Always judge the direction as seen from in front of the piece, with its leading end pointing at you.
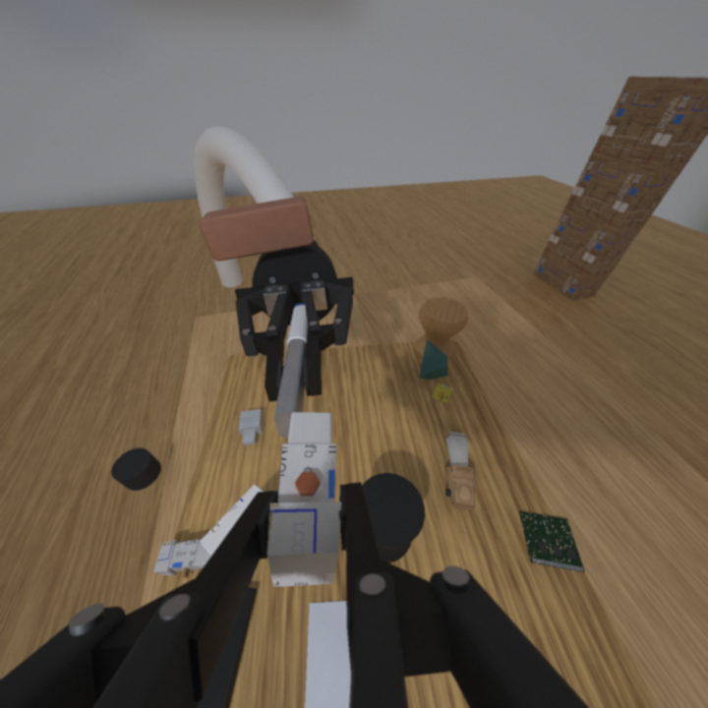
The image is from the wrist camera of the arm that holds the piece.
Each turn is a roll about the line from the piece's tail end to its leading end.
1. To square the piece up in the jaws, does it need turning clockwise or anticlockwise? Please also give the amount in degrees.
Clockwise, 8°
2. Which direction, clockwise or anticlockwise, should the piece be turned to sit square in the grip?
Clockwise
